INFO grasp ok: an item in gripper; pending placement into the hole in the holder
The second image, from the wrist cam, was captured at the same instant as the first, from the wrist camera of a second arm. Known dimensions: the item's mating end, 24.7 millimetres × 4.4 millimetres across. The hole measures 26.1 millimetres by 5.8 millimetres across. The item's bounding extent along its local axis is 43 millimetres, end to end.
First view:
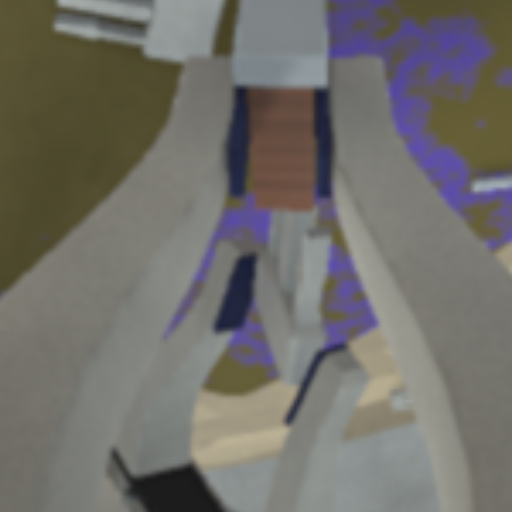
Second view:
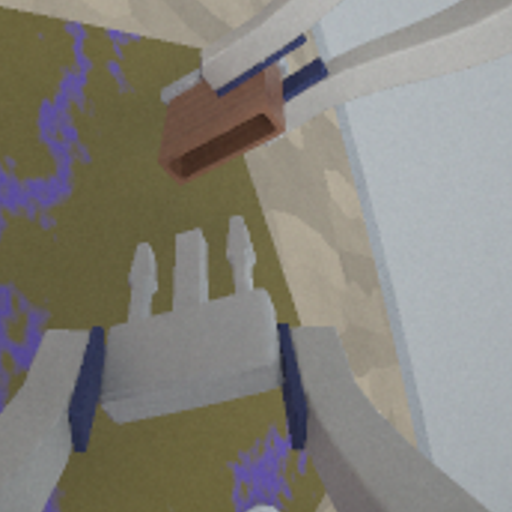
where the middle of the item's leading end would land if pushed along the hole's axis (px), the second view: (198, 169)
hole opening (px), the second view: (220, 147)
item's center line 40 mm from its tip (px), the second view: (189, 385)
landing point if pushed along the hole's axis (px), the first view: (302, 111)
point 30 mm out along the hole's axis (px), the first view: (289, 253)
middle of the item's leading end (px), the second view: (191, 238)
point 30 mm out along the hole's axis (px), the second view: (214, 243)
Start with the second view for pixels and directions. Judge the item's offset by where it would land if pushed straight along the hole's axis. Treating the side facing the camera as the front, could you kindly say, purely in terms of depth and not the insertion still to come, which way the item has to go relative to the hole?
Toward the front
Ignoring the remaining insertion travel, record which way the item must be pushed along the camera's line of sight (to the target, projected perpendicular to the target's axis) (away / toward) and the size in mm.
Toward, 6.6 mm
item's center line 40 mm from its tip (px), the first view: (284, 330)
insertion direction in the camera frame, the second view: [0.05, -0.54, 0.84]
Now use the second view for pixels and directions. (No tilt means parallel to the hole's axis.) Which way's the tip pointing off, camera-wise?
Away from the camera.
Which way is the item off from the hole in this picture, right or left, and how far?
Left, 4.5 mm
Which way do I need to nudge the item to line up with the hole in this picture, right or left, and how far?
Right, 4.5 mm
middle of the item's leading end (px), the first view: (303, 197)
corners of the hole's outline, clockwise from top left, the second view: (165, 163), (263, 111), (277, 130), (180, 180)
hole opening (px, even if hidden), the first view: (286, 142)
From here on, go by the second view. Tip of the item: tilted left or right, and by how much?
Left by 3°
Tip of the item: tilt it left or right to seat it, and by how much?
Right by 3°
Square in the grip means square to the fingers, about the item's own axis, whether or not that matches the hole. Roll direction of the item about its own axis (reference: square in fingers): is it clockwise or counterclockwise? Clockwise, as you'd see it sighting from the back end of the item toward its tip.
counterclockwise
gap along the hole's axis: 22.4 mm
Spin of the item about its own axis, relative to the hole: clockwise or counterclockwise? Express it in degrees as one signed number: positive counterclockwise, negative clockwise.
-16
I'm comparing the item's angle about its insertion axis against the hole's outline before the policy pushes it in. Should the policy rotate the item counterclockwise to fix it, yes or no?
Yes.
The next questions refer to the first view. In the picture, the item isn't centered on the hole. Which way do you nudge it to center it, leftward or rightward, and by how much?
Leftward, 2.6 mm
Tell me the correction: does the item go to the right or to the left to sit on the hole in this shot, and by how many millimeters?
To the left, 2.6 millimeters
